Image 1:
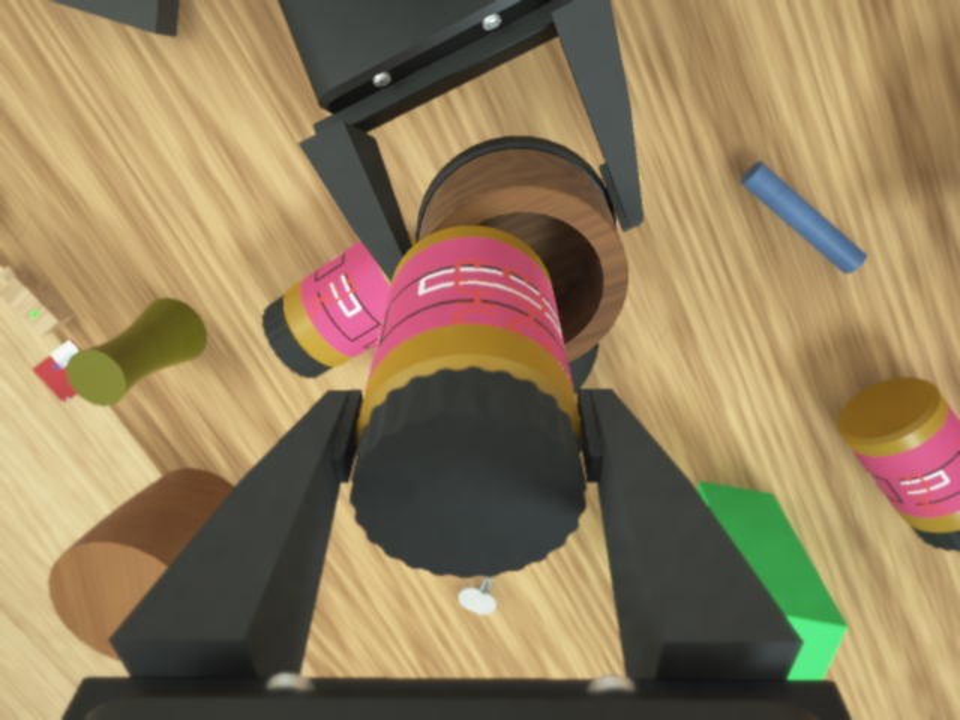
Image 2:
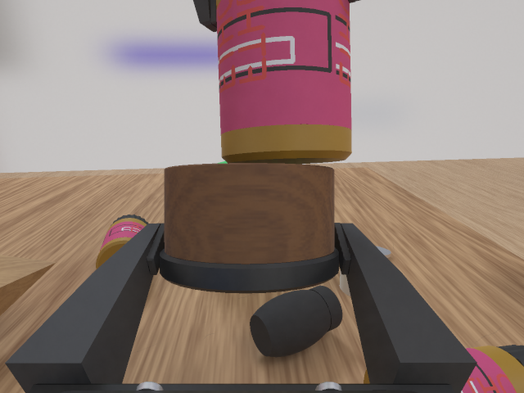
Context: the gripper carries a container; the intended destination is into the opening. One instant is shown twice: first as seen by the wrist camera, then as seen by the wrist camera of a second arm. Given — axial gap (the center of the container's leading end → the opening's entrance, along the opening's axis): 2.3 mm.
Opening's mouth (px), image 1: (520, 290)
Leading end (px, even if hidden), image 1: (471, 298)
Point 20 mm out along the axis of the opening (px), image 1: (524, 333)
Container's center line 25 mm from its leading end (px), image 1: (470, 351)
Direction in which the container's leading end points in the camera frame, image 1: [-0.01, -0.57, 0.82]
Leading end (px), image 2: (286, 162)
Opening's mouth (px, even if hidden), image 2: (249, 169)
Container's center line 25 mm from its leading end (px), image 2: (284, 85)
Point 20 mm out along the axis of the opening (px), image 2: (249, 111)
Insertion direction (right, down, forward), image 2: [0.00, 1.00, 0.01]
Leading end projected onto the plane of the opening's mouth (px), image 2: (286, 168)
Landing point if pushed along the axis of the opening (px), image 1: (471, 293)
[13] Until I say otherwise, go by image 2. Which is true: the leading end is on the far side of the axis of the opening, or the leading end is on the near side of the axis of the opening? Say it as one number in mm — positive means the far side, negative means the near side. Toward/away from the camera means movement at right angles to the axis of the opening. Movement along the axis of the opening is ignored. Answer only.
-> -4.3
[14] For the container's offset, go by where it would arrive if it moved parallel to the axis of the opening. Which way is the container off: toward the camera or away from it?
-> Toward the camera, 4.3 mm.
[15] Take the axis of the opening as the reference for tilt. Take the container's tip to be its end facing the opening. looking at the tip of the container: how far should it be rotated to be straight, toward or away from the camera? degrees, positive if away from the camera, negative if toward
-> -2°
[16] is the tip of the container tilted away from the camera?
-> yes
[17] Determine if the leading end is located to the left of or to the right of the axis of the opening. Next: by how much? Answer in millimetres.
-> 12.2 mm right
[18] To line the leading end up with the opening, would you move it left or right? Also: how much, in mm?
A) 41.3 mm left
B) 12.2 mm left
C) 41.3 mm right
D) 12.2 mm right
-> B
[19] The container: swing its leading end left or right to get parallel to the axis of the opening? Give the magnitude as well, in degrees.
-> 2 degrees left
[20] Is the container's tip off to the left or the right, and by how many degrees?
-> The right, 2°
